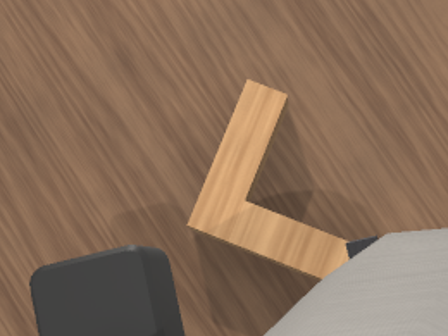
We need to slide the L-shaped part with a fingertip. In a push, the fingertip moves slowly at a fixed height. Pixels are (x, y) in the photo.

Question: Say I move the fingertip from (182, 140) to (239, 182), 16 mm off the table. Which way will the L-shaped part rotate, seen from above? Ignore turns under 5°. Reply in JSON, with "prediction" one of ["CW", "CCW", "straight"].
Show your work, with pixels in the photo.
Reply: In the photo, it goes mostly right.
The center of mass is at (268, 203).
The push's line passes through the center of mass.
Pushing right, through the center of mass, slides it with almost no turn.
Answer: {"prediction": "straight"}
